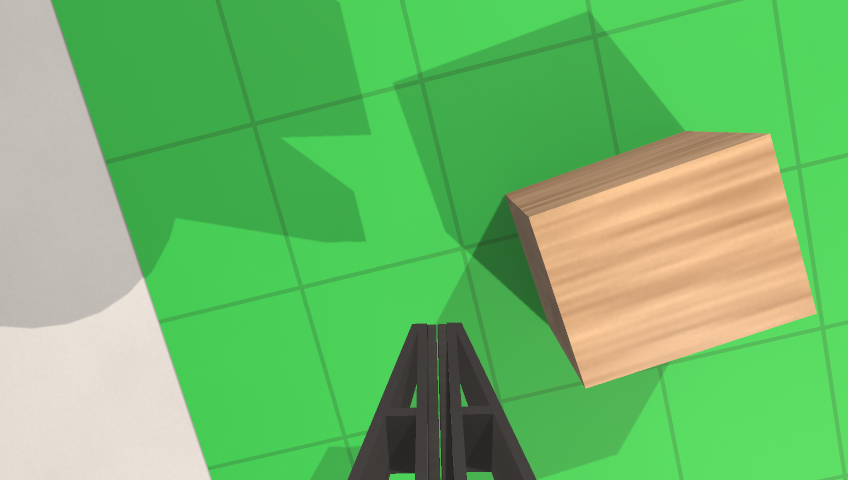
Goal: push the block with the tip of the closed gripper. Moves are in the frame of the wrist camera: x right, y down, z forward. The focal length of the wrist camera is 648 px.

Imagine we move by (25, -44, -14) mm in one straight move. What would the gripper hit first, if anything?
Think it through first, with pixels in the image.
Path of the gripper's tip: (437, 343) to (590, 88)
Height above the table: 31 mm to 36 mm
After 24 mm, a finger hits the block at (530, 216).
Answer: The block

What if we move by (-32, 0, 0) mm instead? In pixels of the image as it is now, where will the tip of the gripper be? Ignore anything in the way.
(263, 343)

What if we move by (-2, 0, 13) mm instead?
(425, 333)

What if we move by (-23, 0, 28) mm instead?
(334, 323)

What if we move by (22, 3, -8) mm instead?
(564, 369)

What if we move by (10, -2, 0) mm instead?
(490, 331)

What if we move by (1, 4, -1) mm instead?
(442, 368)
